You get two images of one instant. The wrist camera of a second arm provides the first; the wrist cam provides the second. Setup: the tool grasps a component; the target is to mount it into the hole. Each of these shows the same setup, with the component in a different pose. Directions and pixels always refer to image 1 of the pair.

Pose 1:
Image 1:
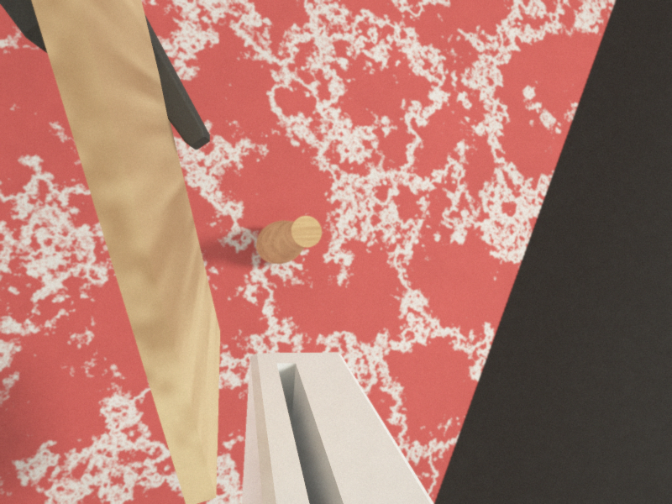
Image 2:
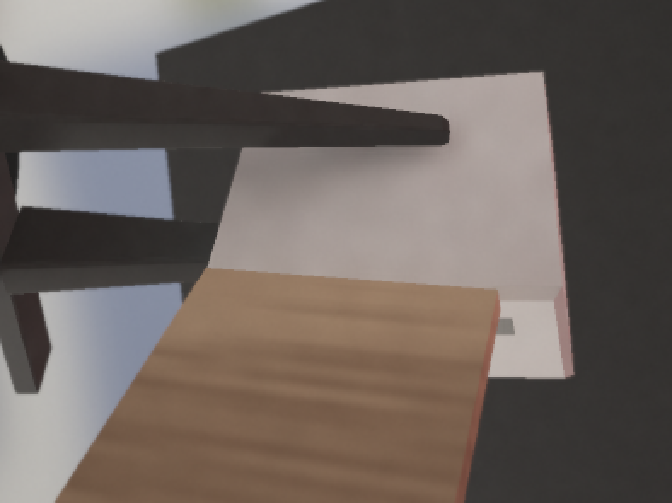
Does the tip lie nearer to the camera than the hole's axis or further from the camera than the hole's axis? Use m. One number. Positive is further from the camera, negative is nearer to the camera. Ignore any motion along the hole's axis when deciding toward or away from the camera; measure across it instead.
-0.001
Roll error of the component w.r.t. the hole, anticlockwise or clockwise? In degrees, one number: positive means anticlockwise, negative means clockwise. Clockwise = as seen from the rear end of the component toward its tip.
+1
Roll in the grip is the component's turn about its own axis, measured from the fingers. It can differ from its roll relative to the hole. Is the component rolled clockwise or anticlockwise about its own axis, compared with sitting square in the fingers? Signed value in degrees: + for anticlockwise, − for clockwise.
+14

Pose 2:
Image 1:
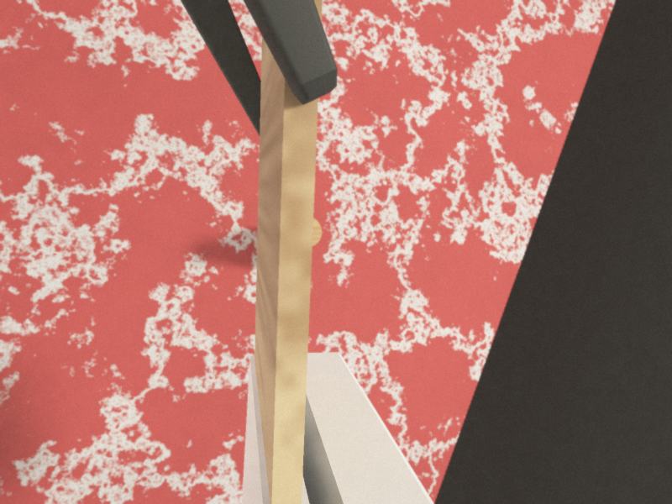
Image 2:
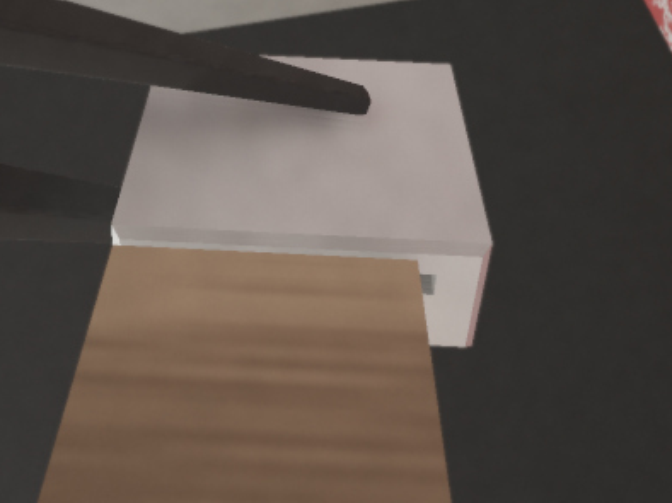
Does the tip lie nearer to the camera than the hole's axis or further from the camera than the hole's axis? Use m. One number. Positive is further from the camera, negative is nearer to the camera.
-0.004
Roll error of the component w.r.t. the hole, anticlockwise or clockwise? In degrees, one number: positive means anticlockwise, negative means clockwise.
0
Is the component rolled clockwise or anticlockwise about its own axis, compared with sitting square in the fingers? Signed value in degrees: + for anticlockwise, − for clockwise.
0

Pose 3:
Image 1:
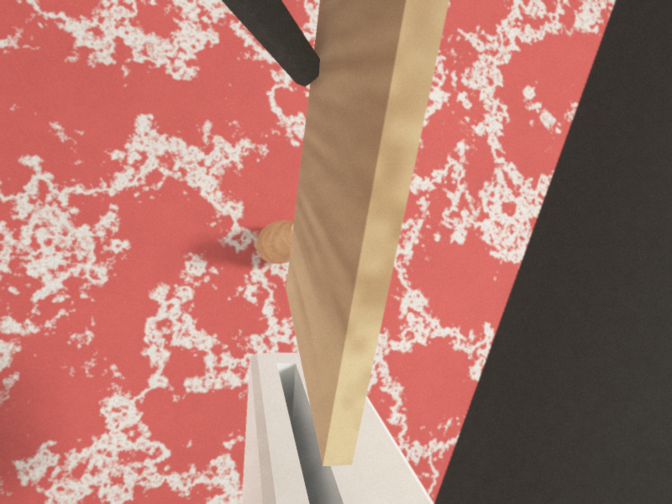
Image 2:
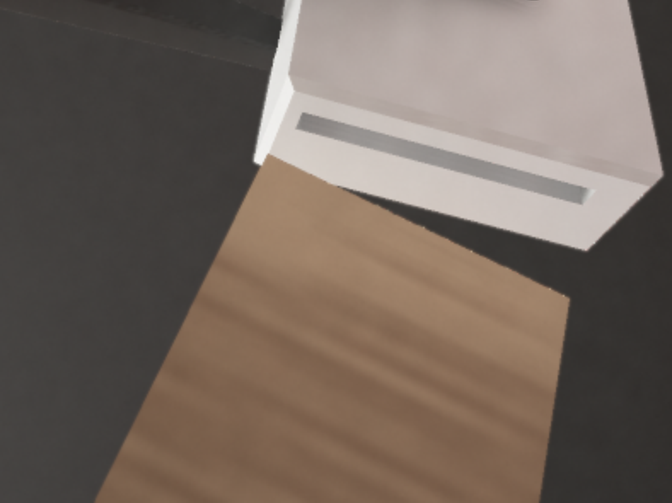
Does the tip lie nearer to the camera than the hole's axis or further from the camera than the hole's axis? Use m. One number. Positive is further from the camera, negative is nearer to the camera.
-0.005
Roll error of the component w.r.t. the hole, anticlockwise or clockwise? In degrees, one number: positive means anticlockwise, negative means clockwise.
0

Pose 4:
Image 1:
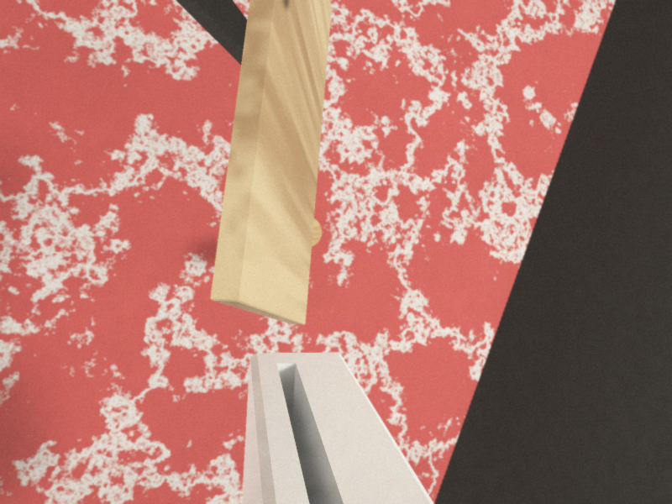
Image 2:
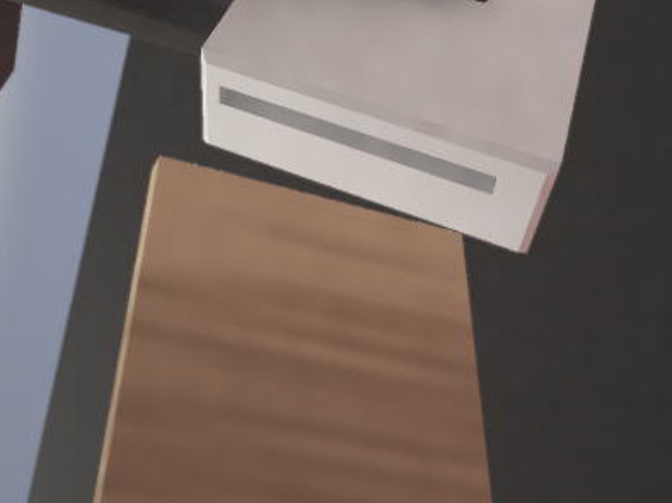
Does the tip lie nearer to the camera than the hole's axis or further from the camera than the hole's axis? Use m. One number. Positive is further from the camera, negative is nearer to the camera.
-0.001
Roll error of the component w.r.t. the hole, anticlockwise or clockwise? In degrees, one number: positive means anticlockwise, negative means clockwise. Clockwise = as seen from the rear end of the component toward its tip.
-20
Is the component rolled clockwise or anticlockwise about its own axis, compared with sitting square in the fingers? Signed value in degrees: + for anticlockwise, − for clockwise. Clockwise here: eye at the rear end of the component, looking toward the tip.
-20

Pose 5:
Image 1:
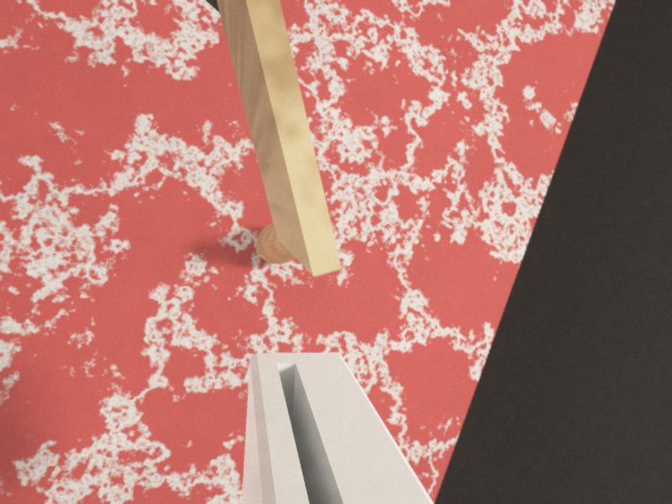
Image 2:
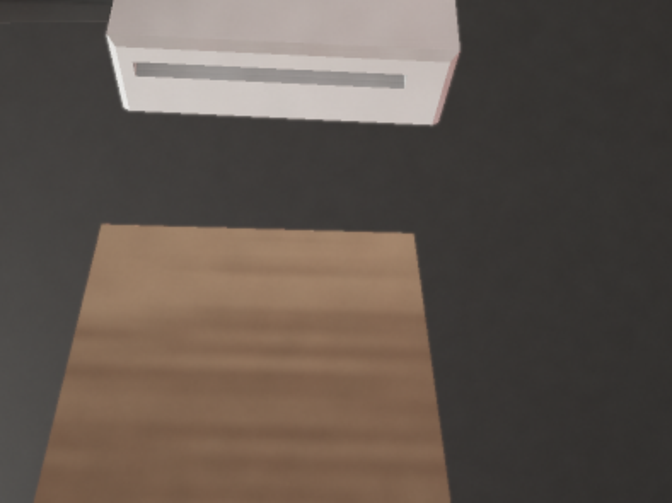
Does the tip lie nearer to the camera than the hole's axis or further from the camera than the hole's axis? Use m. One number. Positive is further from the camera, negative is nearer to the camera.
-0.001
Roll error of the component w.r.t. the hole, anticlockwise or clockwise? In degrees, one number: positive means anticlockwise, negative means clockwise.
0

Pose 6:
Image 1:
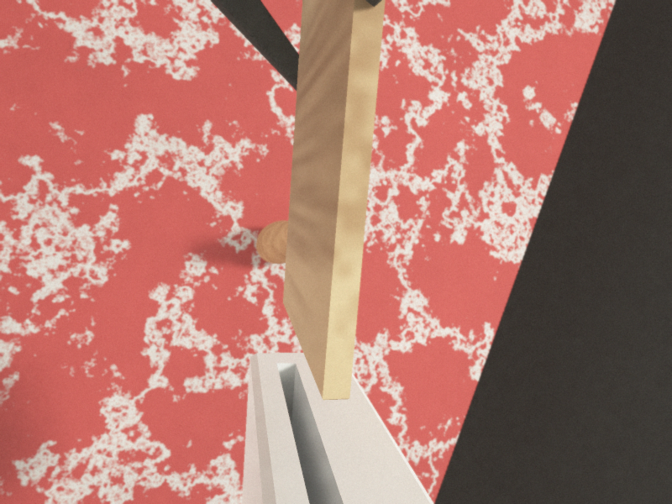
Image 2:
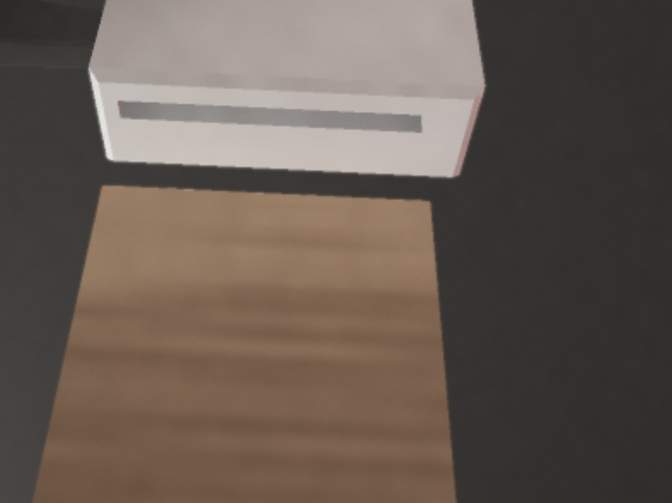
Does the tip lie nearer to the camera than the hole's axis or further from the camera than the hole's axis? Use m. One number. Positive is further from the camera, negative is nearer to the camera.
0.000
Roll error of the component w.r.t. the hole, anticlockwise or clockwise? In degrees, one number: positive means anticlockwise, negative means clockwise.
0
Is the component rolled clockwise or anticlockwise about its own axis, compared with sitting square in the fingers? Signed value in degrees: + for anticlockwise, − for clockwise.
0
